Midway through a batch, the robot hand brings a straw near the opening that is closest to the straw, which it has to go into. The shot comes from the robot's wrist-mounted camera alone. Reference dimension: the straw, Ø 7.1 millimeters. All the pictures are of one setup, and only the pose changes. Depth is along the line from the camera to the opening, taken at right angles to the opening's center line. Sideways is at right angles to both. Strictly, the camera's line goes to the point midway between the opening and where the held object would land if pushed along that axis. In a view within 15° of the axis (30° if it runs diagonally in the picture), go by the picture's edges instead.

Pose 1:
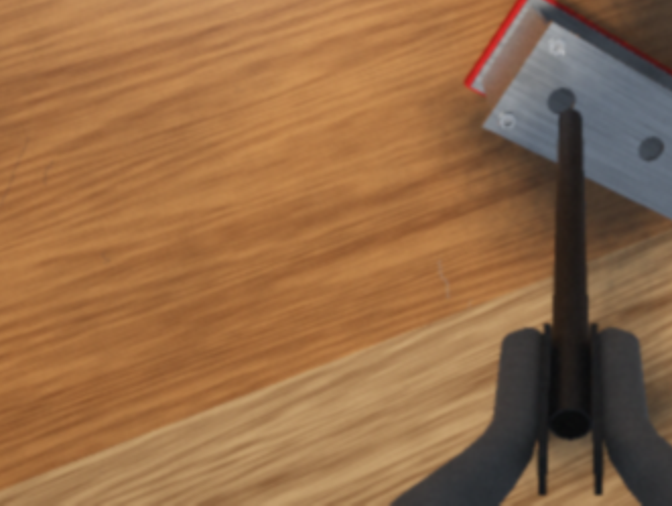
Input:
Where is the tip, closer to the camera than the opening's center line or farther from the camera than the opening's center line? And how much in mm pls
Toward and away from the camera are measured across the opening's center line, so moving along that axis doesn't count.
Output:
Closer, 1.7 mm

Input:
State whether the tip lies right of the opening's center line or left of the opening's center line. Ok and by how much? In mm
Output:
Left, 0.3 mm

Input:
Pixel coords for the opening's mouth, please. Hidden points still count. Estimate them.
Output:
(561, 101)

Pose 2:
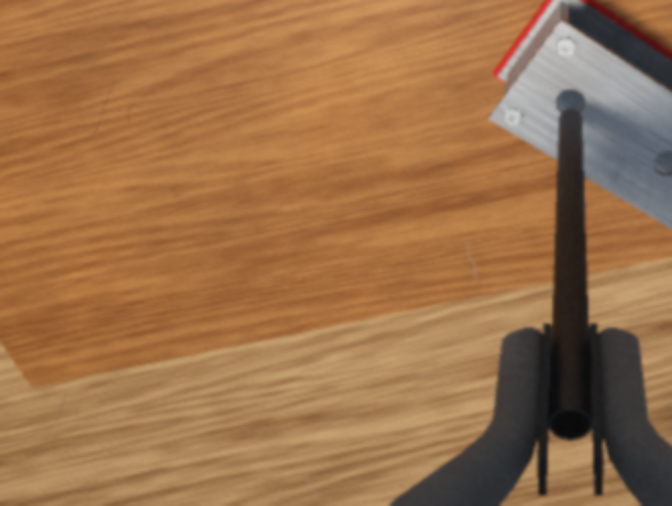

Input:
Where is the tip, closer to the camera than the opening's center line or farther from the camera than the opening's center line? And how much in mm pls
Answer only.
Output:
Farther, 1.1 mm

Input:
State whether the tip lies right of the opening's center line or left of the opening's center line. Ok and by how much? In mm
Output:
0.0 mm

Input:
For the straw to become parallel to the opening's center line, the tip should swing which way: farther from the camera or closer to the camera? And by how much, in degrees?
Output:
0°

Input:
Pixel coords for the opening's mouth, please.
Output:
(570, 102)

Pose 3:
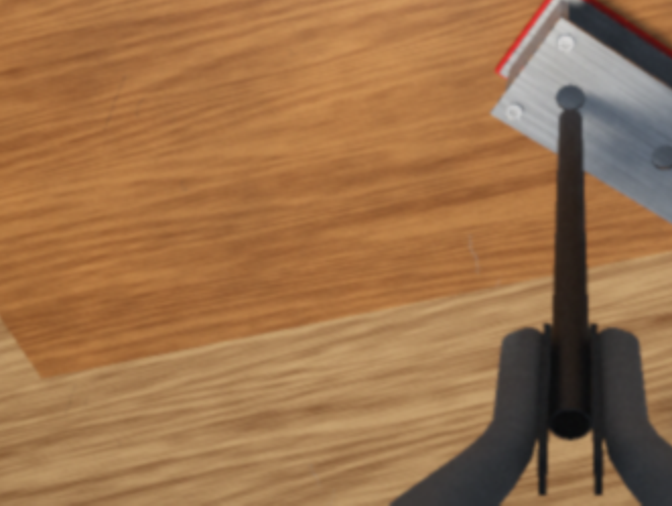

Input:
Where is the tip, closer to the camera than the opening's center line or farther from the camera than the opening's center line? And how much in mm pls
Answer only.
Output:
0.0 mm

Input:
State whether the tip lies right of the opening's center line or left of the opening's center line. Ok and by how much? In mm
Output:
0.0 mm

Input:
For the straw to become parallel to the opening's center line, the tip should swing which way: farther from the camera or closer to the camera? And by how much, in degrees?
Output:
0°

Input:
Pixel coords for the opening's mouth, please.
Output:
(570, 98)

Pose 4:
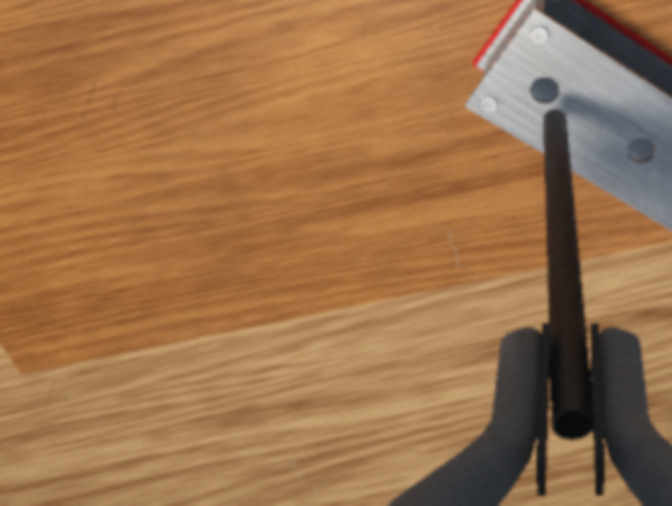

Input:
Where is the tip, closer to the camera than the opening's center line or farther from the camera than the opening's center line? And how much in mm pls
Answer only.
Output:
Farther, 2.7 mm

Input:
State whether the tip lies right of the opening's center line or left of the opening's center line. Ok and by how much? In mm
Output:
Right, 3.5 mm

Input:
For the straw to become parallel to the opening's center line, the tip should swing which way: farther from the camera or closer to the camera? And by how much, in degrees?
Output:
0°

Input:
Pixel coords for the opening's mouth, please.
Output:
(544, 90)

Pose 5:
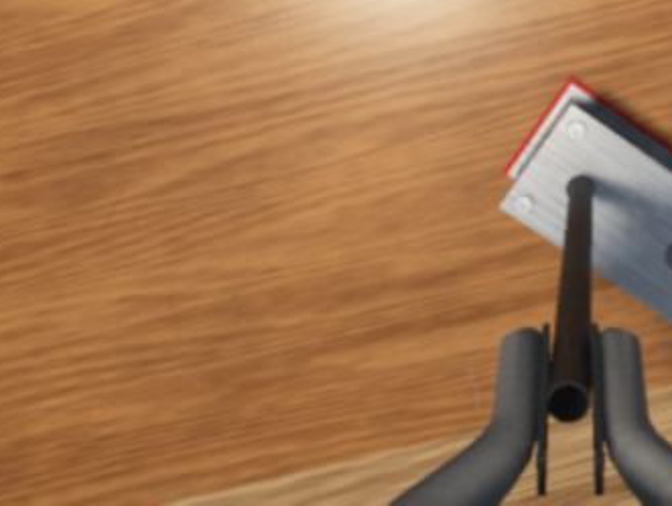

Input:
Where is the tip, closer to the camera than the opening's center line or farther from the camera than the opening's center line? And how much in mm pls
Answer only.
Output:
Closer, 2.1 mm

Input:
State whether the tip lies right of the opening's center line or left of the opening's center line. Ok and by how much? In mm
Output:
Right, 0.1 mm

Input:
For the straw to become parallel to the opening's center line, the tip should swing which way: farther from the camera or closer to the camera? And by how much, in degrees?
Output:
Closer, 1°

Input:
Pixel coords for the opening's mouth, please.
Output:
(580, 189)
